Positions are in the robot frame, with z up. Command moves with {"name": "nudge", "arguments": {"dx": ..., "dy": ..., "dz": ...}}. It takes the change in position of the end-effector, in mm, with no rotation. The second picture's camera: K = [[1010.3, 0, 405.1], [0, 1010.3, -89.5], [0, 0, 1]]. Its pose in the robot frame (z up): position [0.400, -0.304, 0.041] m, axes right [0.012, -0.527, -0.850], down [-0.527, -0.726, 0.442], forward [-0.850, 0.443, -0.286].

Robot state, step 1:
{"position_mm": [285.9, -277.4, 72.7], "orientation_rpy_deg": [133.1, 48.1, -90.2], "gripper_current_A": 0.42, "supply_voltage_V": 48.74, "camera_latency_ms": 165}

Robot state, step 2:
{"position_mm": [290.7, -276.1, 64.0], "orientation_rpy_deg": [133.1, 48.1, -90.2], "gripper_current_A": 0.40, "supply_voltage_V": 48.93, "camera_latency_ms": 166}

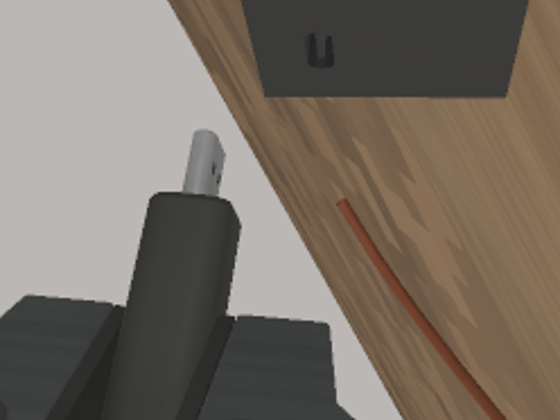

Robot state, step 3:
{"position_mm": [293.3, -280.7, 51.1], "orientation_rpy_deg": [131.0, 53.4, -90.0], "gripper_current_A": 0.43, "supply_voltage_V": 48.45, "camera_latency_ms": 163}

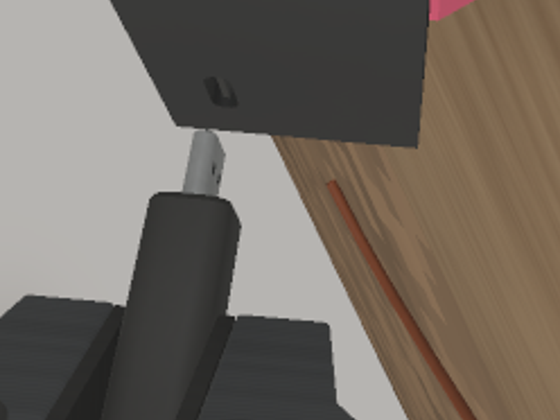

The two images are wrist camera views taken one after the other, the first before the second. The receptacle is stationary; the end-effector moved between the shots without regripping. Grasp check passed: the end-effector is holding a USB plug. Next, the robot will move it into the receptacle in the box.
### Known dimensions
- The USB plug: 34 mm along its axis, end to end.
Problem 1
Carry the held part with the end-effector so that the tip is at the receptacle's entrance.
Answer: {"name": "nudge", "arguments": {"dx": 0.0, "dy": 4.4, "dz": -3.4}}
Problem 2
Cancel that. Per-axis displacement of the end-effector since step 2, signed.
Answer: [2.6, -4.6, -12.9]
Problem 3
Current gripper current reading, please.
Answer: 0.43 A
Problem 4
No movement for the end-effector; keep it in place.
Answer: {"name": "nudge", "arguments": {"dx": 0.0, "dy": 0.0, "dz": 0.0}}
